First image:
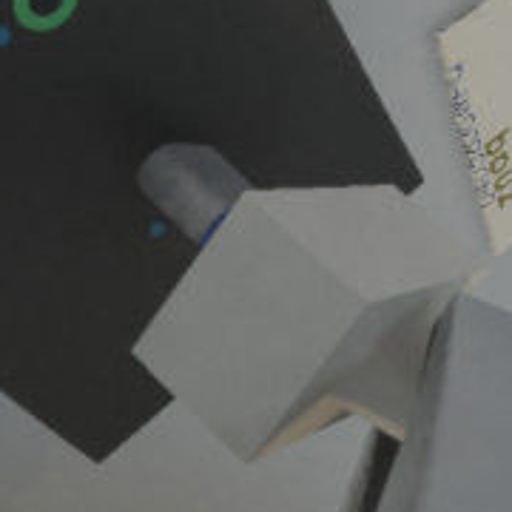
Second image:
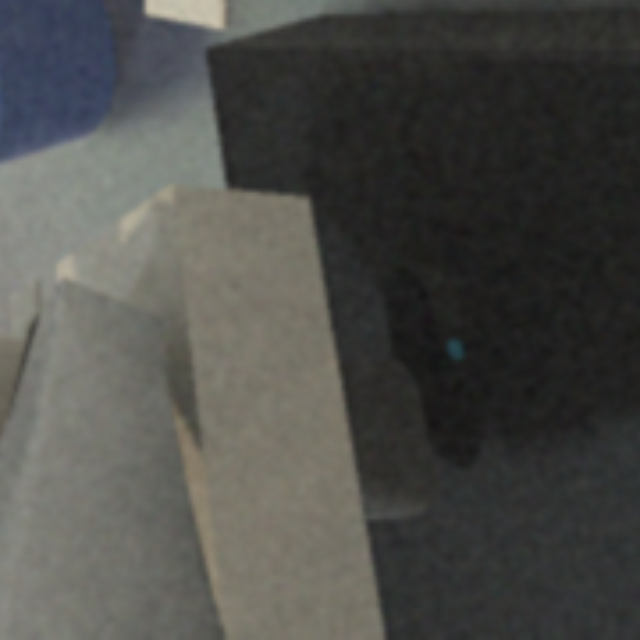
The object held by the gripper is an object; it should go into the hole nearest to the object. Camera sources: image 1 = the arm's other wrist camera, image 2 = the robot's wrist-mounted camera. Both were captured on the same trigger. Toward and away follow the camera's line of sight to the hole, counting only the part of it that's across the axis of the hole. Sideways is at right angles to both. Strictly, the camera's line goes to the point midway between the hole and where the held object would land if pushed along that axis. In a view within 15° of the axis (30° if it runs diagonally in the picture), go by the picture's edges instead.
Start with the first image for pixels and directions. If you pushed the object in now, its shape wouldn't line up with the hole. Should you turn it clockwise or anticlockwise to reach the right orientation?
Turn it clockwise.

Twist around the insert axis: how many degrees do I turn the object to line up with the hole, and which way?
26.0°, clockwise

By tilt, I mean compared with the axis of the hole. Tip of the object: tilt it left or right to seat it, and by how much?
Right by 4.6°

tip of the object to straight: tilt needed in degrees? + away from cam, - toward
+20.4°

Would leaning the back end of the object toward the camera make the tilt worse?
No

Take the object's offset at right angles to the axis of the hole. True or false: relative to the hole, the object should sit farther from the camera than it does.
True

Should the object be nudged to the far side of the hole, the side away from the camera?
Yes

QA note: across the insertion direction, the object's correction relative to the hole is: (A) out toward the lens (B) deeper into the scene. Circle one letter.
B

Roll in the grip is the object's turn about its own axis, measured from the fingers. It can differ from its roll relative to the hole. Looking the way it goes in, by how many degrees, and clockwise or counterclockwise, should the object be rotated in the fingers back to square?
It should be rotated 23.4° counterclockwise back to square.

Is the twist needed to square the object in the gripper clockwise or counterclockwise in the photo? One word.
counterclockwise
